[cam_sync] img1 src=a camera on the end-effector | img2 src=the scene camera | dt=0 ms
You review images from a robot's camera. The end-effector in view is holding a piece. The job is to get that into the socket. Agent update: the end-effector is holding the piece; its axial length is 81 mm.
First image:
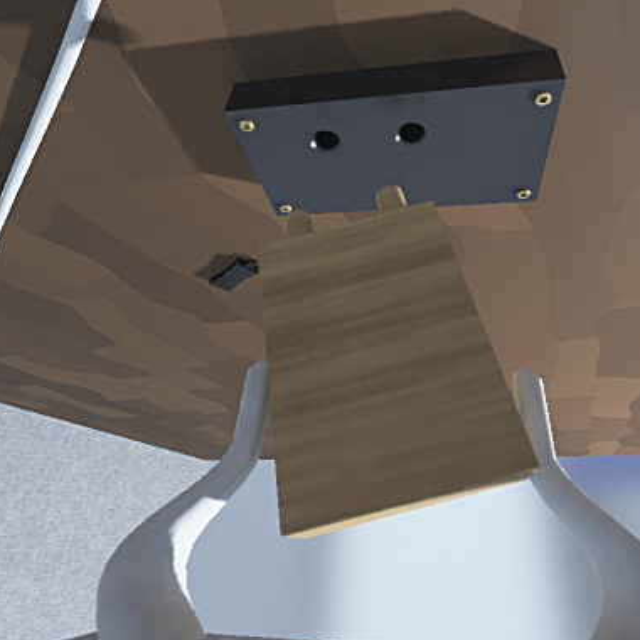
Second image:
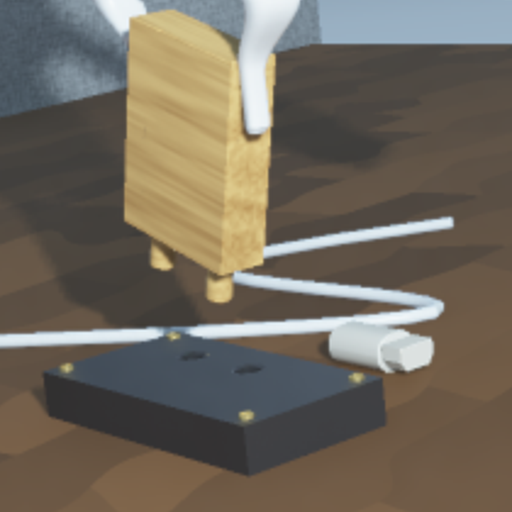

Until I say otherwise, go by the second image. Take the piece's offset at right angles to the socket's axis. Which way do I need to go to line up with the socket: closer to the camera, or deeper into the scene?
Closer to the camera.
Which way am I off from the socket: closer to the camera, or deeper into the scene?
Deeper into the scene.
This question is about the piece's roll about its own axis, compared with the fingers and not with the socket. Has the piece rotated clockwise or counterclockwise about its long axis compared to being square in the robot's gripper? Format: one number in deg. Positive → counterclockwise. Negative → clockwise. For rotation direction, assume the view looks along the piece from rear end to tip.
6.6
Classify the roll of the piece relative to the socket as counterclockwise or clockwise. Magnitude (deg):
0.0 deg
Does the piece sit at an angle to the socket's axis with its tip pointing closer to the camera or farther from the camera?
farther
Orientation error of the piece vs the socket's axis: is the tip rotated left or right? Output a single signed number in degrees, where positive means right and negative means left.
-8.2
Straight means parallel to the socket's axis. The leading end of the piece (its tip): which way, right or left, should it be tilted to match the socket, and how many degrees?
Right, 8.2°
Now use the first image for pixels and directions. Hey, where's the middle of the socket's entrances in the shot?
(367, 138)
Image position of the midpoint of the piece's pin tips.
(342, 205)
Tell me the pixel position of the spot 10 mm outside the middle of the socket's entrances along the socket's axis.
(366, 160)
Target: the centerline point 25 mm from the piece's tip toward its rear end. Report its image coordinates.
(358, 273)
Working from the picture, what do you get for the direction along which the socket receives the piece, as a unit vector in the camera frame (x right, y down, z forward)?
[0.05, -0.82, 0.57]
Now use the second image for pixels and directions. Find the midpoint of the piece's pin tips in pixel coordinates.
(190, 281)
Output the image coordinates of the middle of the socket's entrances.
(219, 362)
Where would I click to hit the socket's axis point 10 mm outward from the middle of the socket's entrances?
(216, 331)
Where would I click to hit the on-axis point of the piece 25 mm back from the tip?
(193, 208)
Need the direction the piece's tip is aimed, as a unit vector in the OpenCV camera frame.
[-0.10, 0.91, 0.40]
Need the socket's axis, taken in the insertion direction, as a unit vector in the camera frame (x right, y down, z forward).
[0.08, 0.97, 0.22]
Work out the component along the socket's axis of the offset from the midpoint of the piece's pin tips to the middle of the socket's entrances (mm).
26.0
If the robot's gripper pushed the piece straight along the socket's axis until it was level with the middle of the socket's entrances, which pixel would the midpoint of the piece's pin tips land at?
(199, 361)
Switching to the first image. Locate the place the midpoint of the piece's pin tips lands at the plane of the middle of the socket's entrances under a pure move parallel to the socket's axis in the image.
(349, 146)
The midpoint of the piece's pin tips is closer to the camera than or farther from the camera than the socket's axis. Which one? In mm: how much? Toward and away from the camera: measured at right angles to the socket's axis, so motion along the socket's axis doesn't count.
4.2 mm farther
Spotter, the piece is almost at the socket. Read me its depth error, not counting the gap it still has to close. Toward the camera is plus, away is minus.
-4.2 mm
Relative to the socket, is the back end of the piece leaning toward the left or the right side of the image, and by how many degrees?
Toward the right side, 14.5 degrees
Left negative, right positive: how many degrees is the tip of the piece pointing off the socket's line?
-14.5°
